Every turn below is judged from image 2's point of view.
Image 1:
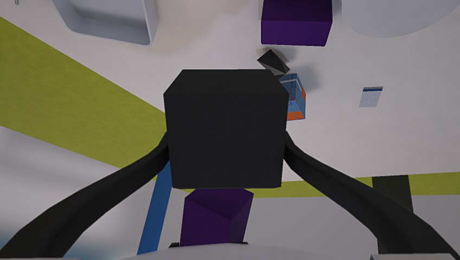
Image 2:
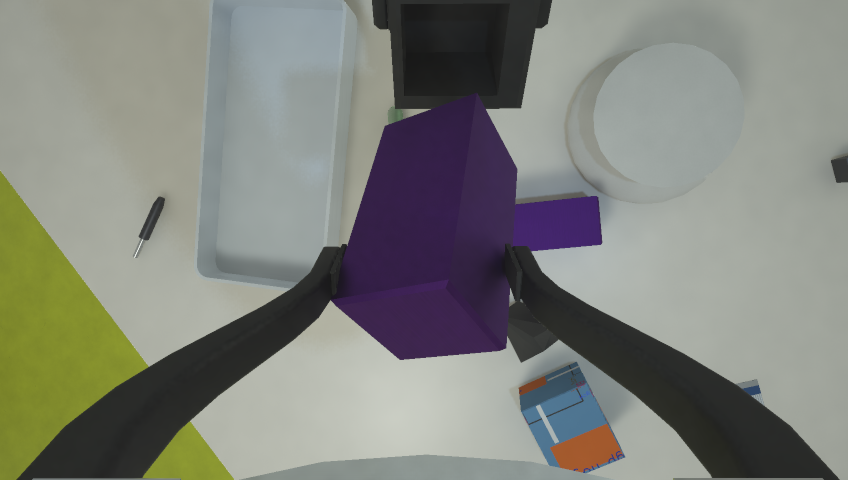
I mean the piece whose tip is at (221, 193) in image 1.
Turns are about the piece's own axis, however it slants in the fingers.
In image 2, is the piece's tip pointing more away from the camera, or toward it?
Away
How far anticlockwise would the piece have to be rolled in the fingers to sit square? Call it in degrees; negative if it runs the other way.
-29.0
